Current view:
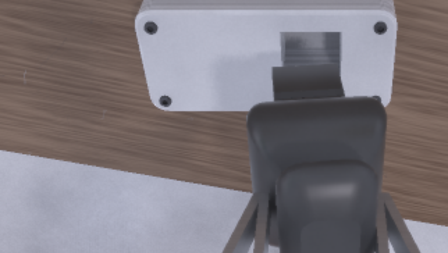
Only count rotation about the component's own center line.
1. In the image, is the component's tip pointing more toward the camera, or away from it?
away
